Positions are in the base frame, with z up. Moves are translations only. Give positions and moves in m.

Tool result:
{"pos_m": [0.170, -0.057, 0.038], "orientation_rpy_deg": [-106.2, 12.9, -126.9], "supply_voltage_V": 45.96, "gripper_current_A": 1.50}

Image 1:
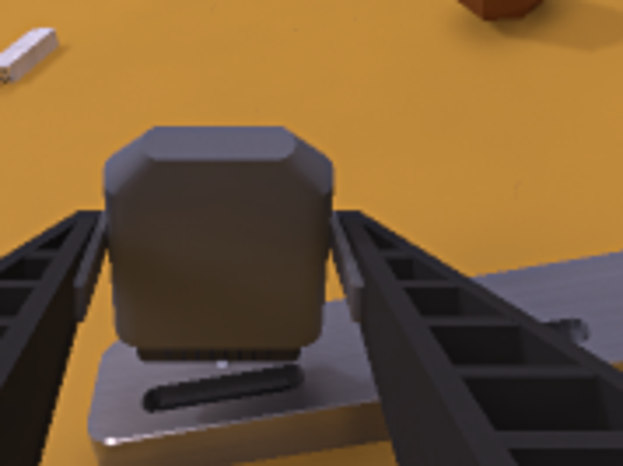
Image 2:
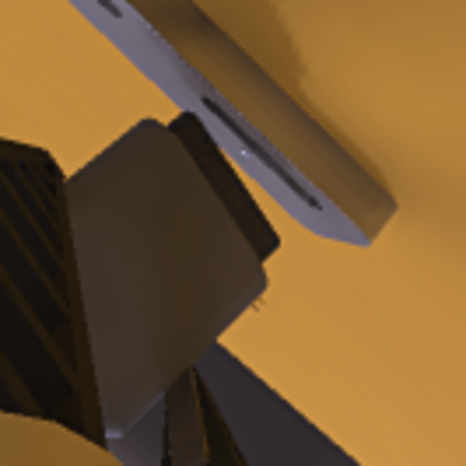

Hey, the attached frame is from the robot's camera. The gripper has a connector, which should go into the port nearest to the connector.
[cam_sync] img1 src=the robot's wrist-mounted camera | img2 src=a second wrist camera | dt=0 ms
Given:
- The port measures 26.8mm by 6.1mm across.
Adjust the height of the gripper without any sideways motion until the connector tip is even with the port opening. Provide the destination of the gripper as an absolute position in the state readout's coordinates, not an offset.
[0.170, -0.057, 0.032]
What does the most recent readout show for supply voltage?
45.96 V
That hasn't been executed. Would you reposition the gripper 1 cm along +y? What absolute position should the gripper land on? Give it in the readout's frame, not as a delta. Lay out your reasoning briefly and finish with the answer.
Now at [0.170, -0.057, 0.038]
Move by [0.000, 0.010, 0.000]
x: 0.170 + 0.000 = 0.170
y: -0.057 + 0.010 = -0.047
z: 0.038 + 0.000 = 0.038
Final answer: [0.170, -0.047, 0.038]
